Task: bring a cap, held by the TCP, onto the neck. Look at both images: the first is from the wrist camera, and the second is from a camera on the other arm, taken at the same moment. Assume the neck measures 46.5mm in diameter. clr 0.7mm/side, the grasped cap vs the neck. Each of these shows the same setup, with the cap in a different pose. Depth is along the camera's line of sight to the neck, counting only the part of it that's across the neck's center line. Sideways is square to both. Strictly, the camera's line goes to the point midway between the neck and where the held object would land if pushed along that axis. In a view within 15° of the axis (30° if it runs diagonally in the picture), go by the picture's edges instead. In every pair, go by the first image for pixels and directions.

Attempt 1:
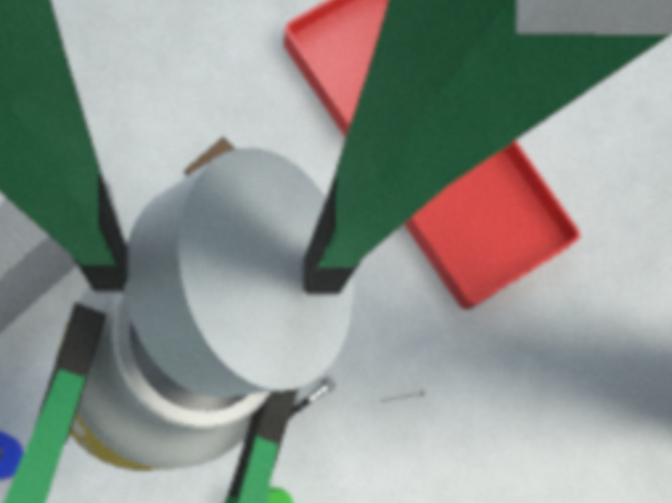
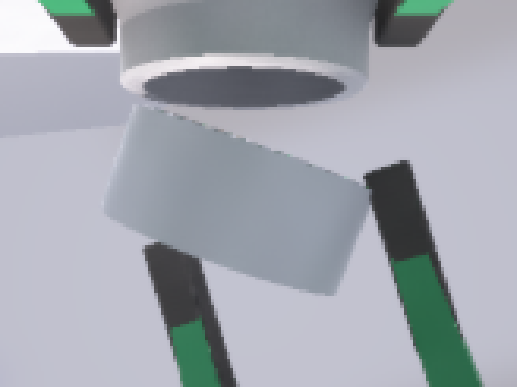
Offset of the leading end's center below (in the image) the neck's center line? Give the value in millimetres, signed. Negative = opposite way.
-9.1

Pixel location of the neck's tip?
(202, 339)

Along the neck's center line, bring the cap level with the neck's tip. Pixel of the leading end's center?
(203, 303)

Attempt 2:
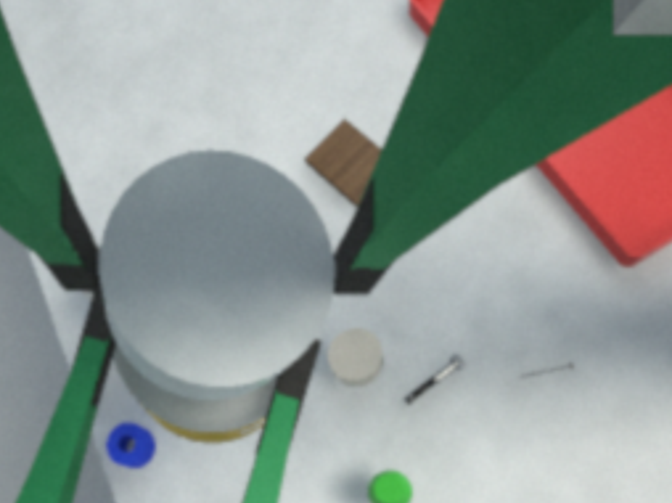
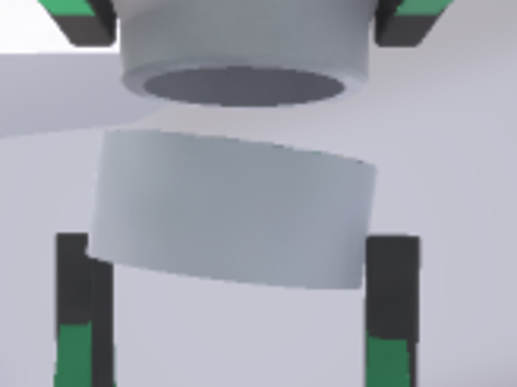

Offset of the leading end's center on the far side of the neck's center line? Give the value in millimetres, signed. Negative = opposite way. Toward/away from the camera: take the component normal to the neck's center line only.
-3.9

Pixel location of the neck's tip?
(210, 297)

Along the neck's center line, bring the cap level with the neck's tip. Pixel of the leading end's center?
(209, 312)

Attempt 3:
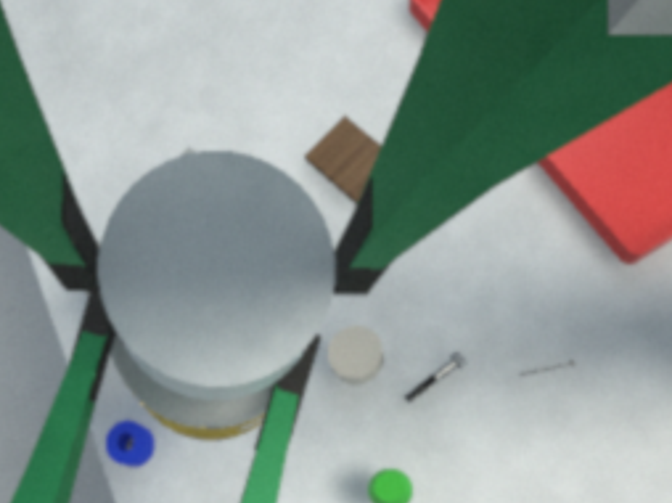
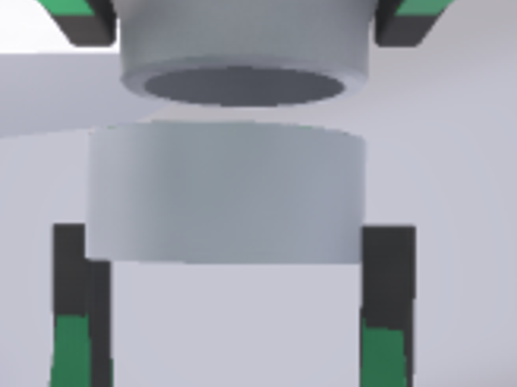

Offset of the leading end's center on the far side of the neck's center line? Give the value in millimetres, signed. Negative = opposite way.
-5.0

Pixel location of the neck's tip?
(209, 291)

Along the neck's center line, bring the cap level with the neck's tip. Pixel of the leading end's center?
(215, 310)

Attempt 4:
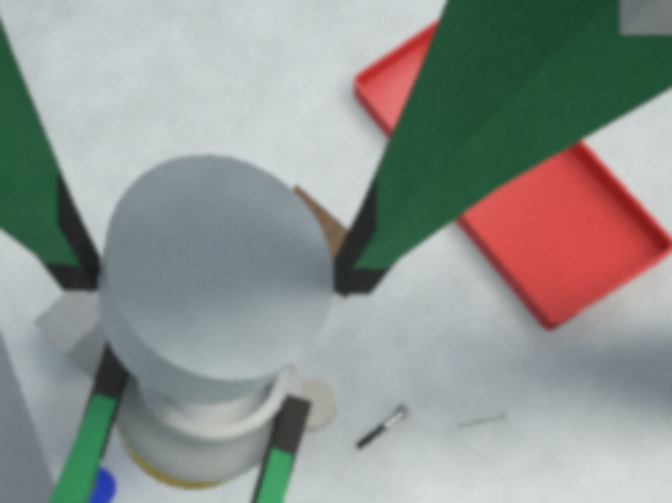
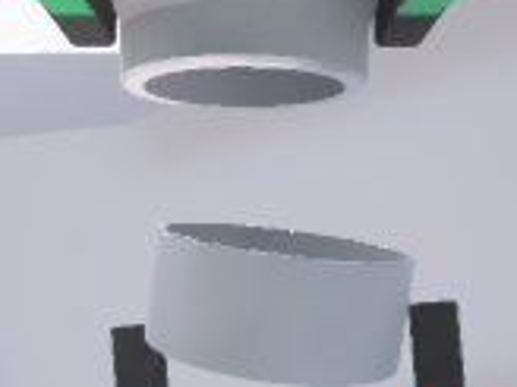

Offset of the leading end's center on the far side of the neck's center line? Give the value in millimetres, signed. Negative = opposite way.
+4.3

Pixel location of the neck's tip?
(215, 361)

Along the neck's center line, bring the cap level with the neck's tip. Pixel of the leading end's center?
(192, 338)

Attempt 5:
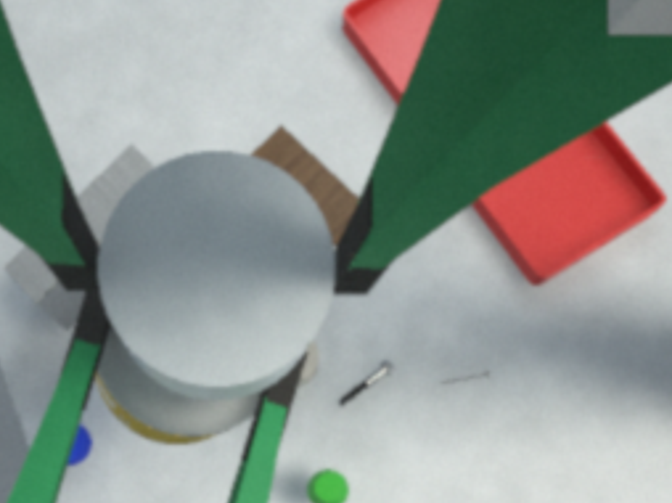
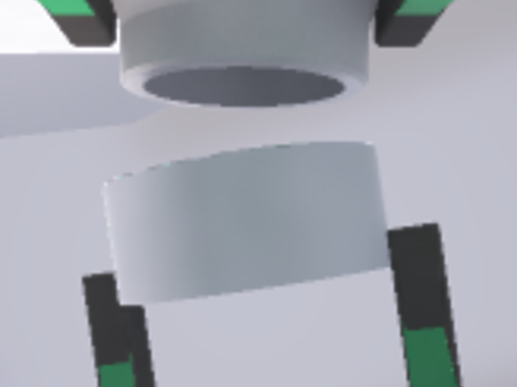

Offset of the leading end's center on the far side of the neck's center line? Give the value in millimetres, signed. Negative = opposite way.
-2.0

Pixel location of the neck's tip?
(207, 306)

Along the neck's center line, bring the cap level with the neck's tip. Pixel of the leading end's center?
(207, 314)
